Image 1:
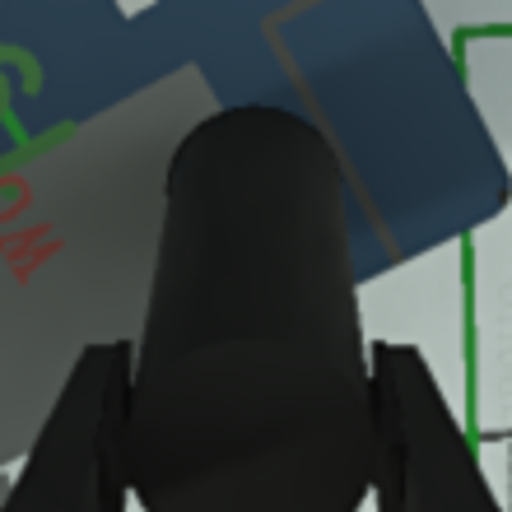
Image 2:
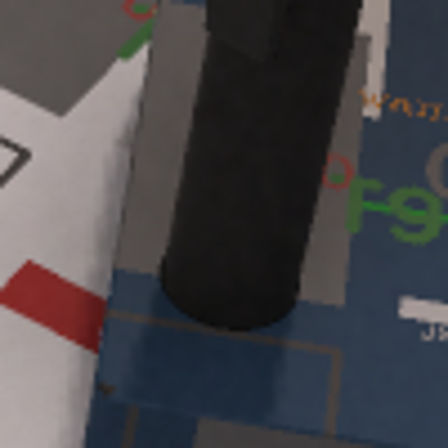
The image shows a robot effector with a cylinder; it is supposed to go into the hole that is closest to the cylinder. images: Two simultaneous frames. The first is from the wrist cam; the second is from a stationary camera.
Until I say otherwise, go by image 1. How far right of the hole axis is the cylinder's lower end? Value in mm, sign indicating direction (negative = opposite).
0.3

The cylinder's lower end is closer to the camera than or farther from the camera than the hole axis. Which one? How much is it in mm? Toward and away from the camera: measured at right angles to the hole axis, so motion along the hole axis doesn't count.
Closer, 0.2 mm
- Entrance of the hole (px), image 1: (254, 190)
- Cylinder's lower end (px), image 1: (255, 189)
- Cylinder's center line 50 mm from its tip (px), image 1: (253, 330)
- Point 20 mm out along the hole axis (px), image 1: (254, 238)
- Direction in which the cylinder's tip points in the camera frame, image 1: [0.01, -0.43, 0.90]
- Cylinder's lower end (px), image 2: (229, 280)
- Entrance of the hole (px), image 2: (229, 279)
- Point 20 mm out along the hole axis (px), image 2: (245, 200)
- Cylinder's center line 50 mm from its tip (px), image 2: (272, 75)
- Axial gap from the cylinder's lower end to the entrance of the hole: 0.2 mm
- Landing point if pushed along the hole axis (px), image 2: (229, 281)
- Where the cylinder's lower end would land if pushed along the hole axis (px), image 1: (255, 189)
